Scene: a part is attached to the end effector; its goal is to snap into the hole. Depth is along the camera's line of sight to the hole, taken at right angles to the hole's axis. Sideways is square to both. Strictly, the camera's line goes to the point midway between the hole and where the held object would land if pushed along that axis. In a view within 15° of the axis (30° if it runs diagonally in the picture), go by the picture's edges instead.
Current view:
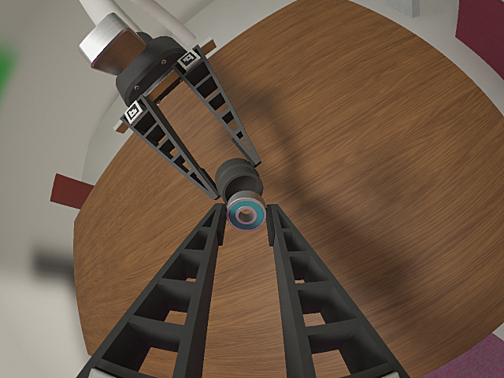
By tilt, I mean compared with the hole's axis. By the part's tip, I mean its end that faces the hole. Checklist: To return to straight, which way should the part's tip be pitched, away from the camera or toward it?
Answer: The tip should be pitched 11° toward the camera.
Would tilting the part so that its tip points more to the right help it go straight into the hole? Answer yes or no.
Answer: no
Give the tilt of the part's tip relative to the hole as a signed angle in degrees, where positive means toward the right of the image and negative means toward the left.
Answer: +14°
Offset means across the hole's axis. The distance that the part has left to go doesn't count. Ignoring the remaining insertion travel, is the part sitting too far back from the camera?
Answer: Yes.
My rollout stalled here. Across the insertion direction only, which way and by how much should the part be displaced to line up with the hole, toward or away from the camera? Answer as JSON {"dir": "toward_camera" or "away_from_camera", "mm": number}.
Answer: {"dir": "toward_camera", "mm": 1.6}
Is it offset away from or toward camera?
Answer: Away
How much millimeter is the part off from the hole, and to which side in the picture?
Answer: 2.6 mm to the left
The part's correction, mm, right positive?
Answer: 2.6 mm
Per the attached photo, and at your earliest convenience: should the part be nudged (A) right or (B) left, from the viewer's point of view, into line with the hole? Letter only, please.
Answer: A
